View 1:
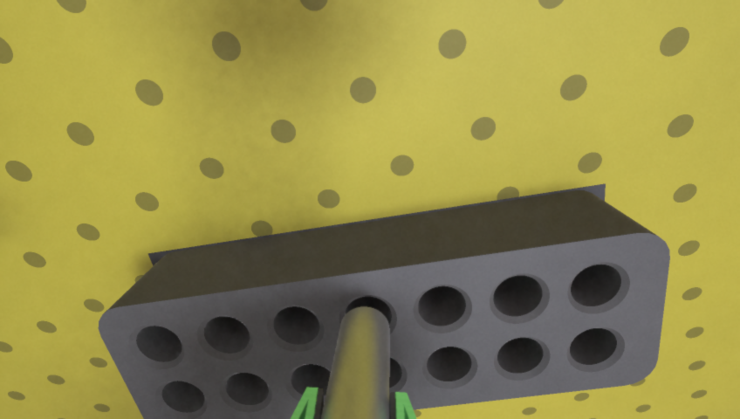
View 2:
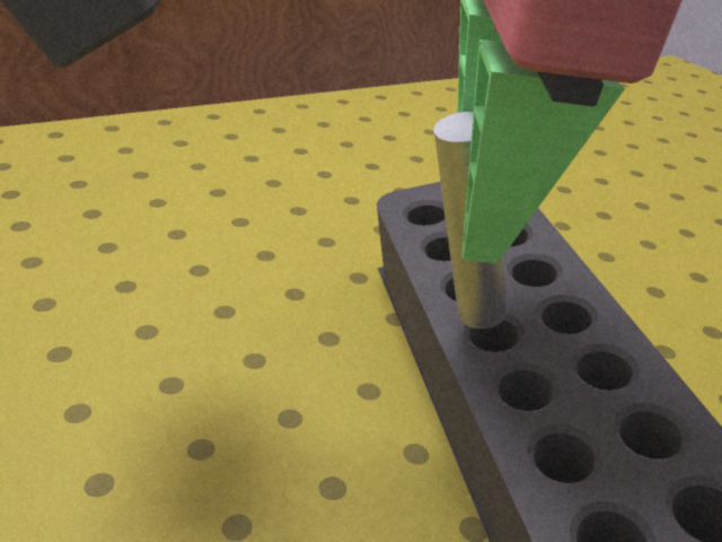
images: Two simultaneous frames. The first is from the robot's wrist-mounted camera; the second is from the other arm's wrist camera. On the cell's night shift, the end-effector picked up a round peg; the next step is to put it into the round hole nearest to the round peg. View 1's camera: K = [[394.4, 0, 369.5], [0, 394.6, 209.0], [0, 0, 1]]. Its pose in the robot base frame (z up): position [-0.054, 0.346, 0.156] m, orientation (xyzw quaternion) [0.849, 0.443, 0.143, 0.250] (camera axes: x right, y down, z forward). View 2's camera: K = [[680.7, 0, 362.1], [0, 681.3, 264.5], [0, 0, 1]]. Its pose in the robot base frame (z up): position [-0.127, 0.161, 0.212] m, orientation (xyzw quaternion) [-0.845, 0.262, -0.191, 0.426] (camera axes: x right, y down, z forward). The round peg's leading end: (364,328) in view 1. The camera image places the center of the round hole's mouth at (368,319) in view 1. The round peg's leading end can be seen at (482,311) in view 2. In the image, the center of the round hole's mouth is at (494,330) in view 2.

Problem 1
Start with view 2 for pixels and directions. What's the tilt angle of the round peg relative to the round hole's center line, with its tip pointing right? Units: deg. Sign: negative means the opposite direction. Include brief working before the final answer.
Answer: Tip at (482,311)
50 mm back along its center line: (471,200)
If it were straight, that would be at (482,195)
The difference has a component of 11.4 px left
At about 3.13 px/mm, that's 11.4 / 3.13 = 3.6 mm
Its rear end leans asin(3.6 / 50) = 4° that way, so its tip points right
Answer: 4
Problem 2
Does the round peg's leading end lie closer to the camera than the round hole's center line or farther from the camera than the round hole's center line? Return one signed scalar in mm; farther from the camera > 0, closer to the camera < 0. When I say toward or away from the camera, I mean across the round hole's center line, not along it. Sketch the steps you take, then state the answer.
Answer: View 2: tip at (482,311), round hole at (494,330)
View 1: tip at (364,328), round hole at (368,319)
Let g be the gap along the axis, d the offset away from view 2's camera, and s the offset to the right in view 2
s ≈ -4.4 mm
In view 2 it looks 7.0 mm out along the axis: 0.73 g + 0.68 d + 0.01 s = 7.0
In view 1 it looks -1.0 mm across the axis (right is positive): 0.98 d - 0.17 s = -1.0
Solving: g = 11.3 mm, d = -1.8 mm
Answer: -1.8
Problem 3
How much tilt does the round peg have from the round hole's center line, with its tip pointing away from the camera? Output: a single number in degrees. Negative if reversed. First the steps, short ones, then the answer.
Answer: Tip at (482,311)
50 mm back along its center line: (471,200)
If it were straight, that would be at (482,195)
The difference has a component of 4.1 px closer to the camera
At about 1.65 px/mm, that's 4.1 / 1.65 = 2.5 mm
Its rear end leans asin(2.5 / 50) = 3° that way, so its tip points farther from the camera
Answer: 3
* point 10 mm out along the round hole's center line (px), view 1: (367,336)
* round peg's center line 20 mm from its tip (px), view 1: (361,365)
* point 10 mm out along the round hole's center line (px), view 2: (494,311)
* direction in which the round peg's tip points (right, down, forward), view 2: [0.18, 0.76, 0.62]
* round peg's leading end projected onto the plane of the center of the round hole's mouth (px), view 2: (482,333)
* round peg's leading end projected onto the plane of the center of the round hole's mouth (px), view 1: (365,309)
